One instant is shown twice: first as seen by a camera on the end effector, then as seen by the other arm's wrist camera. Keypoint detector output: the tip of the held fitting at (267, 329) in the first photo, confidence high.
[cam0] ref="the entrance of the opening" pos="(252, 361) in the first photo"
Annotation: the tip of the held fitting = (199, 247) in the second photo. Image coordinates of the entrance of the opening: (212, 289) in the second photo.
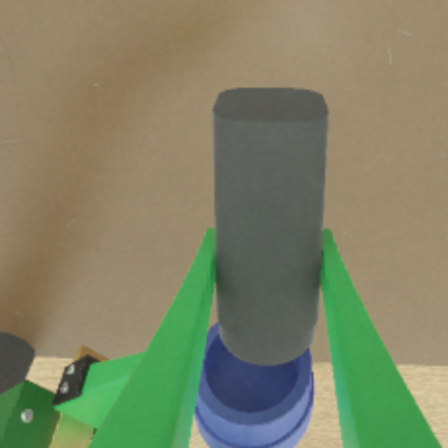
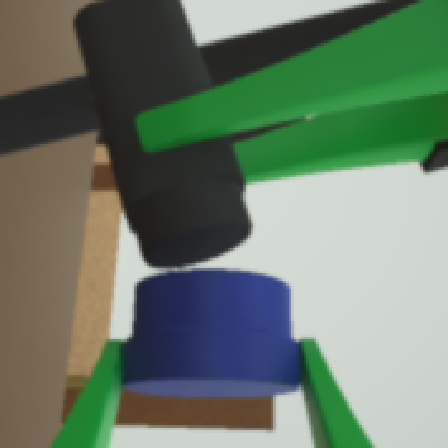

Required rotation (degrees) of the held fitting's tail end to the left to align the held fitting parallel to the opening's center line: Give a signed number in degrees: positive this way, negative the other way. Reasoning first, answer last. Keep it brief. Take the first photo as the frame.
Leading end at (267, 329)
50 mm back along its center line: (269, 186)
If it were straight, that would be at (267, 220)
The difference has a component of 3.8 px to the right
At about 3.65 px/mm, that's 3.8 / 3.65 = 1.0 mm
Its tail end leans asin(1.0 / 50) = 1° that way, so its leading end points to the left
So: 1
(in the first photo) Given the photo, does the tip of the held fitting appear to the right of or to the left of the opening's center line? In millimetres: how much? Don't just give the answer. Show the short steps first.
Leading end at (267, 329), opening at (252, 361)
Gap along the axis ≈ 12.3 mm
Pushed straight in, it lands at (267, 350)
Its miss has a component of 15.1 px to the right
Scale that way ≈ 3.05 px/mm
Offset = 15.1 / 3.05 = 5.0 mm
So: right, 5.0 mm
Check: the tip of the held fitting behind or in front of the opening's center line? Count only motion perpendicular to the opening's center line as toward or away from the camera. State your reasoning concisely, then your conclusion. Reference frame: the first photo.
The first photo: leading end at (267, 329), opening at (252, 361)
The second photo: leading end at (199, 247), opening at (212, 289)
Let g be the gap along the axis, d the offset away from the first photo's camera, and s the offset to the right in the first photo
s ≈ 4.9 mm
In the first photo it looks 8.8 mm out along the axis: 0.48 g + 0.88 d - 0.02 s = 8.8
In the second photo it looks 10.8 mm out along the axis: 0.97 g + 0.01 d - 0.24 s = 10.8
Solving: g = 12.3 mm, d = 3.4 mm
So: behind
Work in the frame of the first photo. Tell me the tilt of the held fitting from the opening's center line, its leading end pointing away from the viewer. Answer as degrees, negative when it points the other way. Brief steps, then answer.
Leading end at (267, 329)
50 mm back along its center line: (269, 186)
If it were straight, that would be at (267, 220)
The difference has a component of 40.4 px away from the viewer
At about 2.63 px/mm, that's 40.4 / 2.63 = 15.4 mm
Its tail end leans asin(15.4 / 50) = 18° that way, so its leading end points toward the viewer
So: -18
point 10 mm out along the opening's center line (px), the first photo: (252, 344)
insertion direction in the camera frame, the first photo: [-0.02, 0.82, 0.57]
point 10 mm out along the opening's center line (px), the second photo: (213, 250)
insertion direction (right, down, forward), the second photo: [-0.01, 0.91, -0.40]
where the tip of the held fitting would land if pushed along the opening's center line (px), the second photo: (198, 293)
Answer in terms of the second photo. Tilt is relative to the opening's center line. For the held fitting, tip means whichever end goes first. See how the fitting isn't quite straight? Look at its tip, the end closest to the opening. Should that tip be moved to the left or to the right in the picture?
Left
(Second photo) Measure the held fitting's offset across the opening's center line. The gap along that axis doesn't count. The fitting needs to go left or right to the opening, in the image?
Right
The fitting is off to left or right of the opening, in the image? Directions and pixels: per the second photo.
Left
